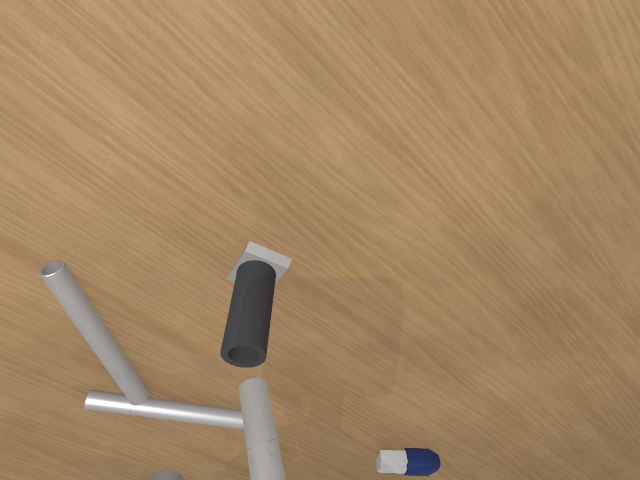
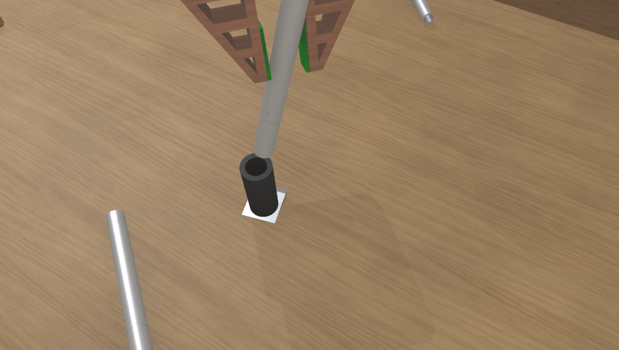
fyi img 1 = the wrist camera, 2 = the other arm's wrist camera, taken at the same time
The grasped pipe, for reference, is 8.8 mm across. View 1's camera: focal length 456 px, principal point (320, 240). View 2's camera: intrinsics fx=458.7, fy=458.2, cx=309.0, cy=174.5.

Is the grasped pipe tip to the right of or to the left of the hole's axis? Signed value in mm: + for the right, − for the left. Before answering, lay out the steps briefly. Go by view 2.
Tip at (263, 150), hole at (256, 166)
Gap along the axis ≈ 11.2 mm
Pushed straight in, it lands at (265, 164)
Its miss has a component of 10.1 px to the right
Scale that way ≈ 2.23 px/mm
Offset = 10.1 / 2.23 = 4.5 mm
=> 4.5
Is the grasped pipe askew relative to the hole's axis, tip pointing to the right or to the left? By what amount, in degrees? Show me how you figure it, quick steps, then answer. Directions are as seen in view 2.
Tip at (263, 150)
50 mm back along its center line: (284, 53)
If it were straight, that would be at (248, 67)
The difference has a component of 38.1 px to the right
At about 2.9 px/mm, that's 38.1 / 2.9 = 13.1 mm
Its tail end leans asin(13.1 / 50) = 15° that way, so its tip points to the left
=> Left, 15 degrees
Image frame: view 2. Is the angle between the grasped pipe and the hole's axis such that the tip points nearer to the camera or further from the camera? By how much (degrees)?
Nearer, 7 degrees
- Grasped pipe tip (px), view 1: (253, 387)
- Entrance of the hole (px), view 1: (243, 355)
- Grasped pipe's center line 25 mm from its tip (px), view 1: (265, 464)
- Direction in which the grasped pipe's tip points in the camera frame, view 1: [-0.25, -0.57, 0.78]
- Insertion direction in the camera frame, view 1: [0.02, -0.68, 0.73]
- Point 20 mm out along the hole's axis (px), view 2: (250, 140)
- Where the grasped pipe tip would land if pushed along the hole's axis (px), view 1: (257, 355)
